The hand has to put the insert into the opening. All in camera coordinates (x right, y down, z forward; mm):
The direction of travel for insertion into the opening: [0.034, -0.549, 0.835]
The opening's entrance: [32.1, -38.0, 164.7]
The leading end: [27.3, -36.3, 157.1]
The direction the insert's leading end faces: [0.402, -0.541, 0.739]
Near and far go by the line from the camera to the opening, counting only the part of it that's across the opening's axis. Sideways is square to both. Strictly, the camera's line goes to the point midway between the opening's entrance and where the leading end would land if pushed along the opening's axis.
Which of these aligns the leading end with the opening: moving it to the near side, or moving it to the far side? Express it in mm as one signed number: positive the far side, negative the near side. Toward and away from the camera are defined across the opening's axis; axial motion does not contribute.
4
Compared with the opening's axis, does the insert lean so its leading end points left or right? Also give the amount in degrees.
right, 21.0°
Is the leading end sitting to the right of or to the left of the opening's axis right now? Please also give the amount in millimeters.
left, 3 mm
